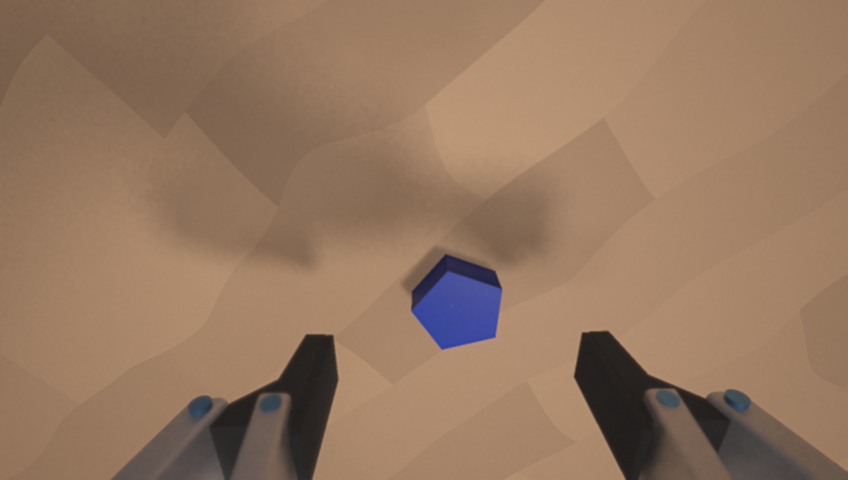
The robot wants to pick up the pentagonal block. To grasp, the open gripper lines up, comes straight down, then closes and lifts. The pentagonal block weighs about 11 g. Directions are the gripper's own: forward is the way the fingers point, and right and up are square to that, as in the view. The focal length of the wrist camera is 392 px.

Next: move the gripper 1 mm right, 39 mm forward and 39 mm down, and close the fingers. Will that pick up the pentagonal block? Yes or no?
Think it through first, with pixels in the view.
Open fingertips: (365, 369) and (531, 367)
Their height above the table: 10 mm
Way in: clear.
Between the pads: nothing. They close 5 mm to the side of it.
Answer: No

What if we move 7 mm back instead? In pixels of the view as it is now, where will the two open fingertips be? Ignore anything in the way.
(331, 374) and (586, 371)

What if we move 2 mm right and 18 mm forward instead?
(352, 320) and (562, 318)

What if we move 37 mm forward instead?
(355, 292) and (540, 290)

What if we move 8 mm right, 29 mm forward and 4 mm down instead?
(373, 312) and (566, 310)

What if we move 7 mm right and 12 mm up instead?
(358, 320) and (609, 318)

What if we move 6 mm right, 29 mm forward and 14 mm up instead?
(365, 267) and (567, 265)

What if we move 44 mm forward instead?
(358, 282) and (535, 281)
